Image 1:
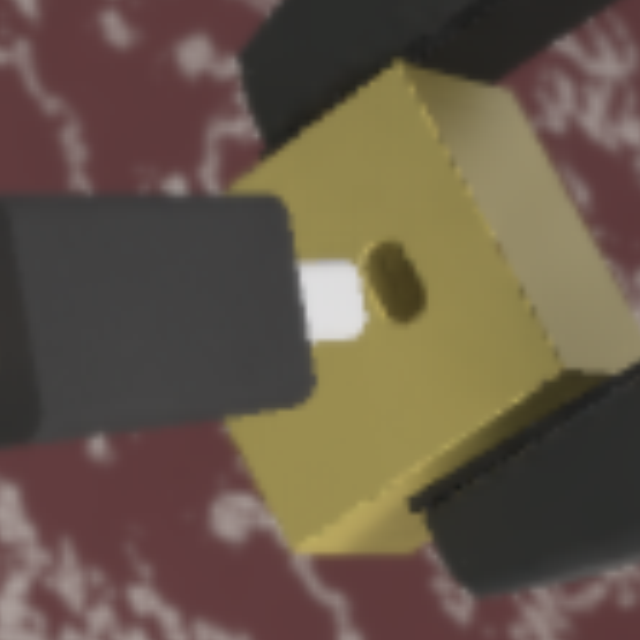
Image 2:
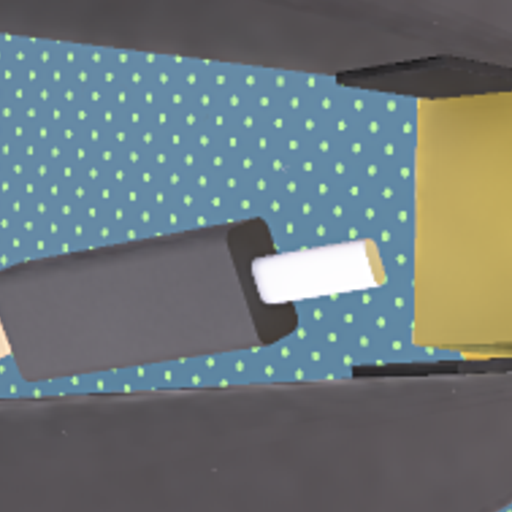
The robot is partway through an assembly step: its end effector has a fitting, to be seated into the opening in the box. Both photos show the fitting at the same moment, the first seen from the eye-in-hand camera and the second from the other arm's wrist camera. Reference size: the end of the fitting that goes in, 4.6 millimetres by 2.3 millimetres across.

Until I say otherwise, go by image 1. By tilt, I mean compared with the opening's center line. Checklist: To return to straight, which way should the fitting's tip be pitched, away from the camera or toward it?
The tip should be pitched 3° toward the camera.
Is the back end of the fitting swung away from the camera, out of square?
No
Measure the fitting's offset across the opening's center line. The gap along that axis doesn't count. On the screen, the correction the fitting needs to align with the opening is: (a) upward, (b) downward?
(a) upward
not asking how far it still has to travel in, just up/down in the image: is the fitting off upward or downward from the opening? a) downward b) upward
a
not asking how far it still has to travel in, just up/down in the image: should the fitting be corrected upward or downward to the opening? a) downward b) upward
b
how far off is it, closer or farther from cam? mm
closer, 1.5 mm
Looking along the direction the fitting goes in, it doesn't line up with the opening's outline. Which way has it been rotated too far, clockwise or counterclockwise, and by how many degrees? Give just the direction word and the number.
clockwise 23
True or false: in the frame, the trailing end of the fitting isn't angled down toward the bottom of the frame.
False
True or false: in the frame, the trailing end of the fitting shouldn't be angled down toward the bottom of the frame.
True
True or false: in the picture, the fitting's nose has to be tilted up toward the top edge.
False
